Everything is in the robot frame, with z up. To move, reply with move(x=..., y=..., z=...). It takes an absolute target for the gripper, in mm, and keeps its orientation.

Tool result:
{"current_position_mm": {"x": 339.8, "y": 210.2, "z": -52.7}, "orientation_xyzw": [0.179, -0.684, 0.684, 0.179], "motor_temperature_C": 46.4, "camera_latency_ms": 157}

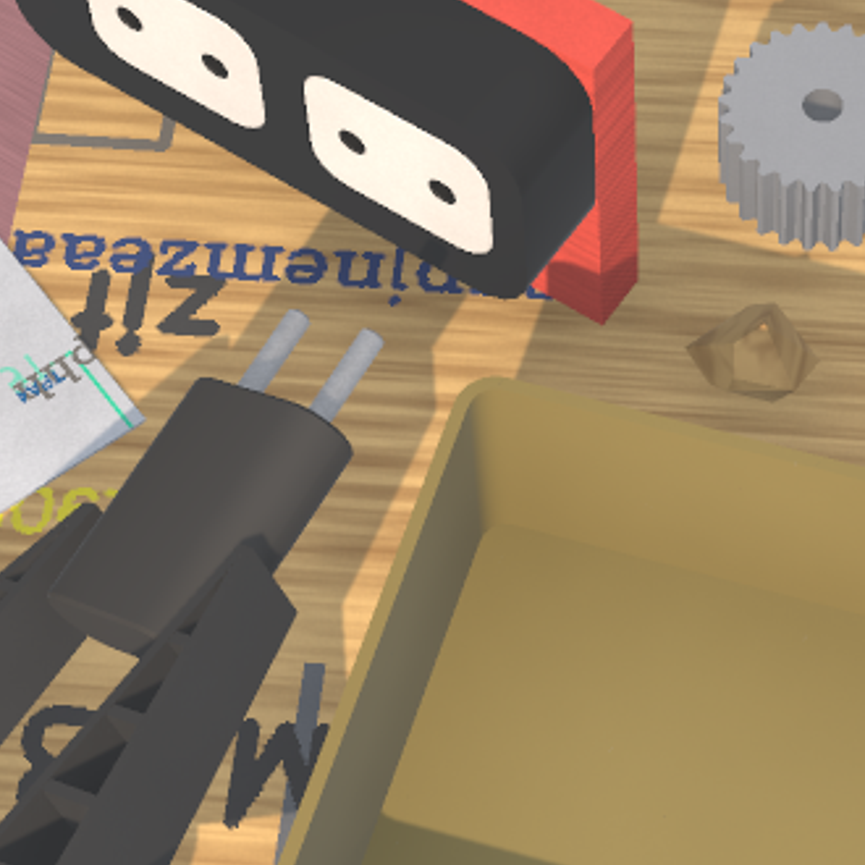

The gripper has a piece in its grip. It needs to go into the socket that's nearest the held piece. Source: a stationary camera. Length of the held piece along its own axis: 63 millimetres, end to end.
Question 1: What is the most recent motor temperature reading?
46.4 C
